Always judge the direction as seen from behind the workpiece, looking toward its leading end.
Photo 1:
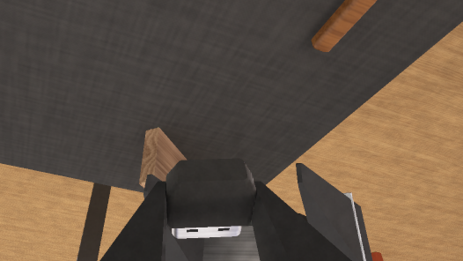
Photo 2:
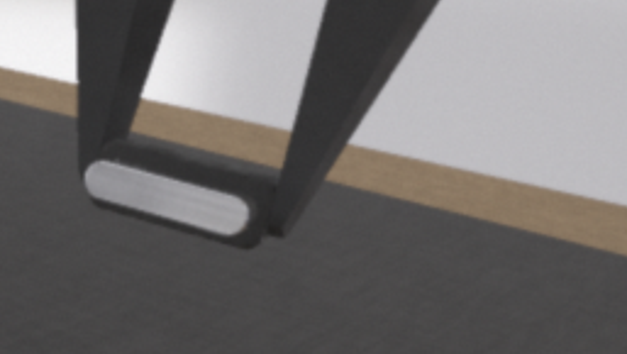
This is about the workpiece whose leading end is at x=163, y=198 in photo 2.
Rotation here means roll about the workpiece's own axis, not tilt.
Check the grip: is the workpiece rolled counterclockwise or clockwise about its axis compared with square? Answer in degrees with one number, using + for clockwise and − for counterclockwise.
-2
